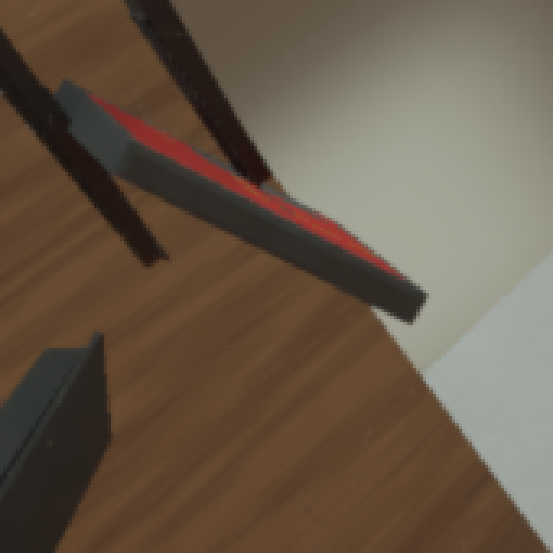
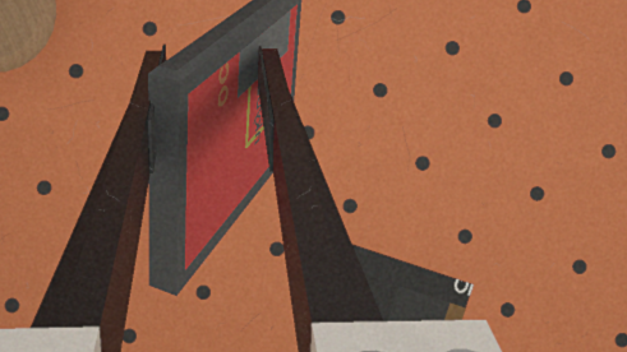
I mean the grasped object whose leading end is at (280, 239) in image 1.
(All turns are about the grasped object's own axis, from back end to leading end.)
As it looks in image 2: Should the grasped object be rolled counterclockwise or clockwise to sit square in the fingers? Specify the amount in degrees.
counterclockwise, 27 degrees
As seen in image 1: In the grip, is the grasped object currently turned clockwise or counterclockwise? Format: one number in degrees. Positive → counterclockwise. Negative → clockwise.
27
